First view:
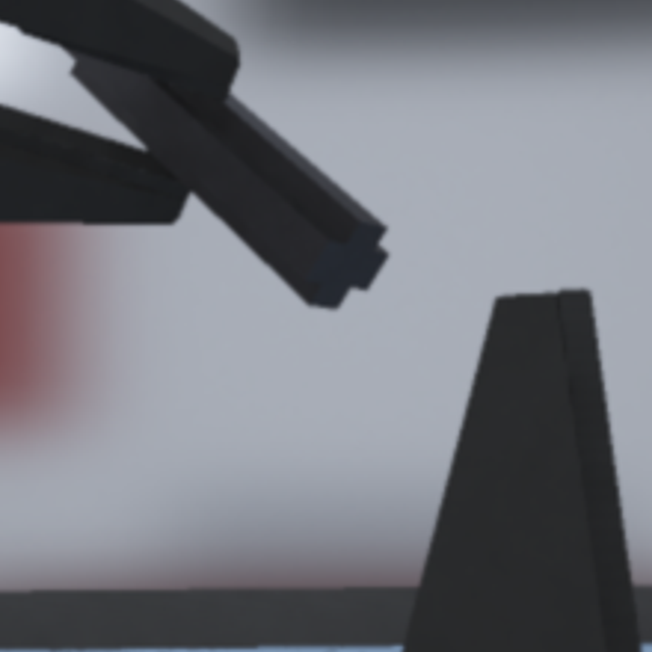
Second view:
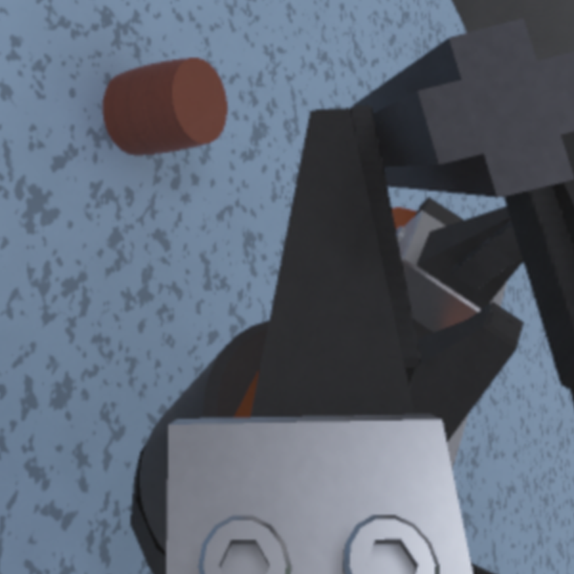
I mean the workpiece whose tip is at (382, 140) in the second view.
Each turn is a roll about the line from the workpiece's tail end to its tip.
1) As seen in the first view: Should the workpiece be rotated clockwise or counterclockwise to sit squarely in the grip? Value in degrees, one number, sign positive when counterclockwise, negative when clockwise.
11

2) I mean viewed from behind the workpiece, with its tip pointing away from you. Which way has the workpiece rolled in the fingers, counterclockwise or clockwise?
counterclockwise

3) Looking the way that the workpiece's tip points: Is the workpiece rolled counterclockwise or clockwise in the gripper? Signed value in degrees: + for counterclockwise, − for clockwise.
11

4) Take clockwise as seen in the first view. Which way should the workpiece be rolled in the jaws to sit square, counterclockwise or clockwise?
counterclockwise
